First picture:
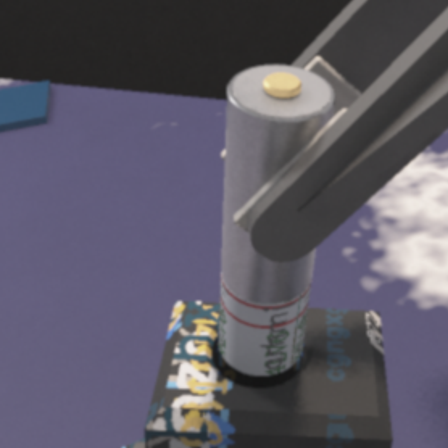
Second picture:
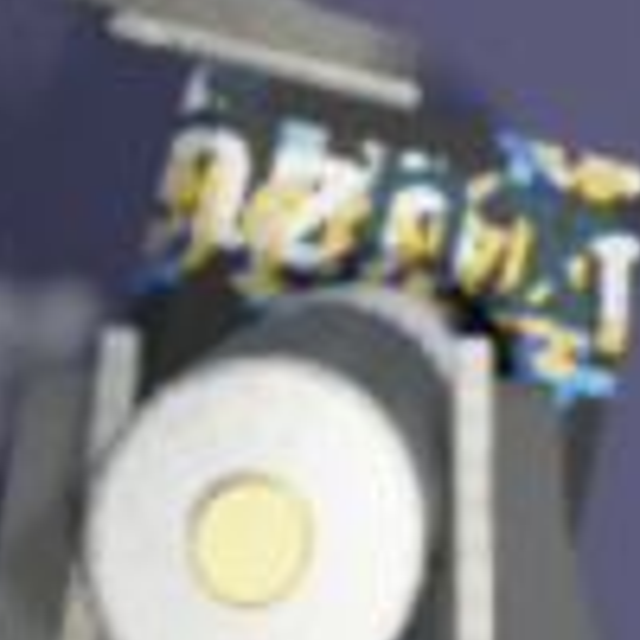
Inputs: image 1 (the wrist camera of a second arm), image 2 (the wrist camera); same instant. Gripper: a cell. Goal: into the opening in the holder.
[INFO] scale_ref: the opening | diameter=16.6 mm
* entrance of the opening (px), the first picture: (259, 346)
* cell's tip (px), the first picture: (261, 342)
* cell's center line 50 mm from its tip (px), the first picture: (282, 89)
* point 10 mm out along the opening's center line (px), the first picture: (261, 303)
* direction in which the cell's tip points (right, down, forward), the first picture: [-0.11, 0.82, 0.56]
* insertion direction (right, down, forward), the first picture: [-0.09, 0.87, 0.49]
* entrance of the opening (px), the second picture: (384, 412)
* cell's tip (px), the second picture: (348, 414)
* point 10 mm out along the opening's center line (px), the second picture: (388, 431)
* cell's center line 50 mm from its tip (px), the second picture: (253, 538)
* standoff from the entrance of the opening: 3 mm
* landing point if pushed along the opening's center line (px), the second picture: (347, 408)
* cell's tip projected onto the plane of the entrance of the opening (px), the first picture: (260, 355)
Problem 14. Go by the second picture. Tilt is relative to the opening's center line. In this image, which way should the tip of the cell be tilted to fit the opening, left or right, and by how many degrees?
Left, 5.1 degrees
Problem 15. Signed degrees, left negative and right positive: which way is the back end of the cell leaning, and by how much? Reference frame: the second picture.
-5.1°
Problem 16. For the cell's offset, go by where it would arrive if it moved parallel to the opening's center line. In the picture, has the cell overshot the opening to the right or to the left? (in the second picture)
It has overshot to the left.
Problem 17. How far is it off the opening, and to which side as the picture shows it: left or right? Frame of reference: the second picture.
2 mm to the left
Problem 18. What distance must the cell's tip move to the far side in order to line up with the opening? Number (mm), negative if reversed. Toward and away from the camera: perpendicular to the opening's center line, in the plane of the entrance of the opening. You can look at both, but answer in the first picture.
2
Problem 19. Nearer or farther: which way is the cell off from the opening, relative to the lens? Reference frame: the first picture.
Nearer
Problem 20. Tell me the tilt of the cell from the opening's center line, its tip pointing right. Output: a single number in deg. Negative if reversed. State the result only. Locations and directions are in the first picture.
-1.1
